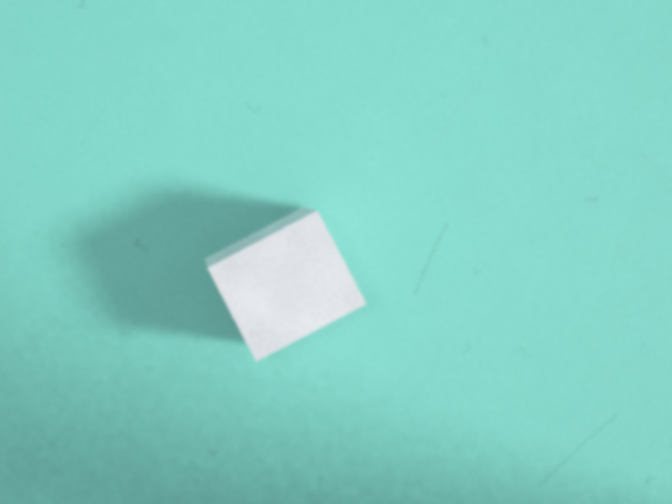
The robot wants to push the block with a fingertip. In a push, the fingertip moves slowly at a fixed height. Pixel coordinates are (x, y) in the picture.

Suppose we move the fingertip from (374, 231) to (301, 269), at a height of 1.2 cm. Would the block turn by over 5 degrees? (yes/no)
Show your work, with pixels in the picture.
In the picture, it goes mostly left.
The center of mass is at (281, 280).
The push's line passes through the center of mass.
Pushing left, through the center of mass, slides it with almost no turn.
Answer: no
